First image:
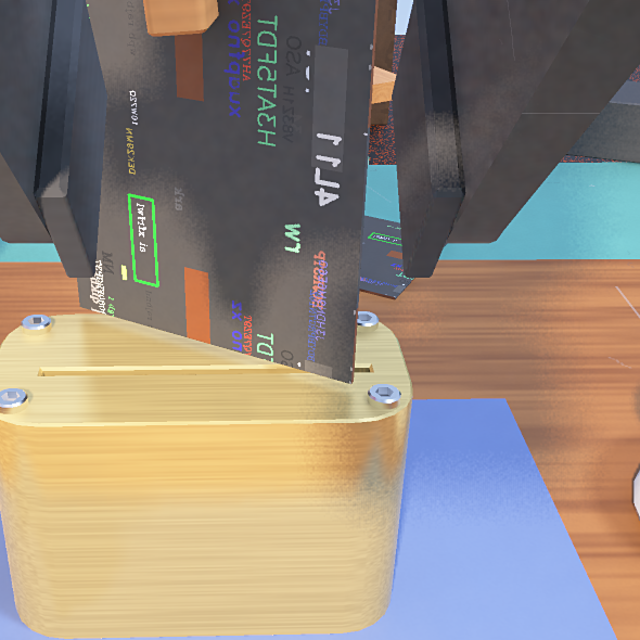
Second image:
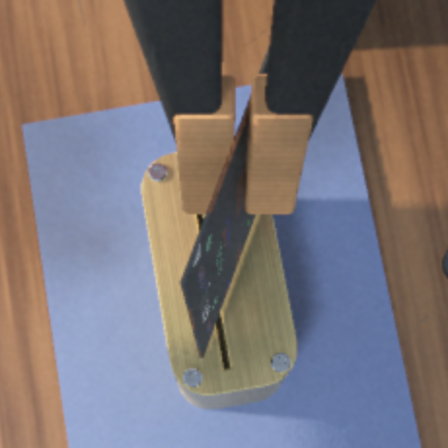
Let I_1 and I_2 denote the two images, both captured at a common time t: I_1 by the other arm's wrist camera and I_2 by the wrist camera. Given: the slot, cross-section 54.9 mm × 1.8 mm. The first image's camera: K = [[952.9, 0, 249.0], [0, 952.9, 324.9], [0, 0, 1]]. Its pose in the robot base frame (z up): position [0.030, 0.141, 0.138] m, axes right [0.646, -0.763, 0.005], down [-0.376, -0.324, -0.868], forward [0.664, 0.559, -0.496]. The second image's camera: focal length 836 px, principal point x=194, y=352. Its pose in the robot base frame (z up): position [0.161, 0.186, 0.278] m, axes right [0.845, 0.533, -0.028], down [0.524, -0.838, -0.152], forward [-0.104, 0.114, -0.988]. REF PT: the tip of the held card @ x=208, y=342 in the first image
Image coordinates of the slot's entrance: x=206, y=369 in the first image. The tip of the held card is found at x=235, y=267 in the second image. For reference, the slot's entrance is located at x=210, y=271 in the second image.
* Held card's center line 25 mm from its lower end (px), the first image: x=204, y=209
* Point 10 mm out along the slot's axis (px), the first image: x=205, y=317
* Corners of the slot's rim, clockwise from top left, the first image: x=45, y=368, x=366, y=365, x=367, y=370, x=43, y=374
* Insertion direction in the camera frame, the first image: [0.00, 0.87, 0.50]
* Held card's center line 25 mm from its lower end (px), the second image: x=235, y=241
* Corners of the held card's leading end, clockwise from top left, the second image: x=264, y=182, x=267, y=183, x=204, y=354, x=201, y=353
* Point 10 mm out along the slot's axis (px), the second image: x=209, y=262
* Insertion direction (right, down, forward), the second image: [0.03, 0.15, 0.99]
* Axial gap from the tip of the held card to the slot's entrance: 1.1 mm
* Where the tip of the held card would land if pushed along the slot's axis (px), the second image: x=234, y=268
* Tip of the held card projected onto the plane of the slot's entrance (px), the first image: x=208, y=348
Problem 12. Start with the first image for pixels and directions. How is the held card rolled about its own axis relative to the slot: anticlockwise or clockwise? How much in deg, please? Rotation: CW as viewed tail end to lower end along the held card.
Clockwise, 29.7 deg
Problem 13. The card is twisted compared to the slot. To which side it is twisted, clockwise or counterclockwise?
Clockwise
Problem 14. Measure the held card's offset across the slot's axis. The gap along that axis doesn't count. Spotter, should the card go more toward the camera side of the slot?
Yes
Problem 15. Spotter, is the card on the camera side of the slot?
No
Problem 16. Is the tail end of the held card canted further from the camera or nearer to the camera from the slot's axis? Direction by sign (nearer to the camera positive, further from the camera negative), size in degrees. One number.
+1.0
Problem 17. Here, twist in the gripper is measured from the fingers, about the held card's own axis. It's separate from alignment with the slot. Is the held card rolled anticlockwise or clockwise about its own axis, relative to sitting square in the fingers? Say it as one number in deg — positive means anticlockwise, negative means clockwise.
-19.5
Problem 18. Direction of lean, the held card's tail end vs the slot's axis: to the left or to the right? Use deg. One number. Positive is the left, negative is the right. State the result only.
+0.4
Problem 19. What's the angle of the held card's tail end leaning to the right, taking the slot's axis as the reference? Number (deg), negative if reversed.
-0.4
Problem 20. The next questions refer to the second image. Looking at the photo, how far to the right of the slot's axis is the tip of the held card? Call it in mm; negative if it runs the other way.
+6.9
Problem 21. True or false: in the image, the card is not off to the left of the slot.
True
